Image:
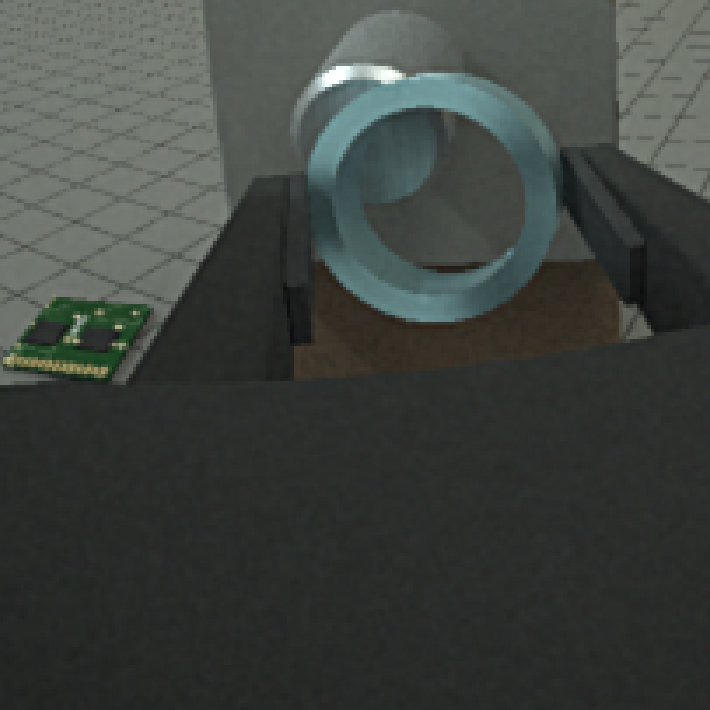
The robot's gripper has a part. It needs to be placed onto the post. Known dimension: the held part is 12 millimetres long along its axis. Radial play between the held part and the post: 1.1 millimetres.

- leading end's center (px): [446, 187]
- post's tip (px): [366, 142]
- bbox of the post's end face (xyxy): [298, 79, 435, 203]
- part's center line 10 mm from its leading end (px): [430, 199]
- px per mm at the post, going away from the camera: 5.8
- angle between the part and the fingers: 24°
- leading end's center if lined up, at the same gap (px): [360, 156]
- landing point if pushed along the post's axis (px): [449, 173]
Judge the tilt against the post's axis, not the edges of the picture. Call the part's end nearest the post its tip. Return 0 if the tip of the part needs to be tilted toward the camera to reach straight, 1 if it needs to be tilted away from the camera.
0
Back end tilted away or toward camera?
toward
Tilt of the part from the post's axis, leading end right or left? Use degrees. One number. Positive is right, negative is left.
11
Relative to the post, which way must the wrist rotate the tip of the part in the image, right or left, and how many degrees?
Left, 11 degrees
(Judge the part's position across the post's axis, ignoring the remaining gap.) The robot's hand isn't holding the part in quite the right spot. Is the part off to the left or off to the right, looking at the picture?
It's off to the right.
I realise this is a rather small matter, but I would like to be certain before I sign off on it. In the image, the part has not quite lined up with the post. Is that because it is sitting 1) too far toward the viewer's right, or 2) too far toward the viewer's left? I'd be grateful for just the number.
1
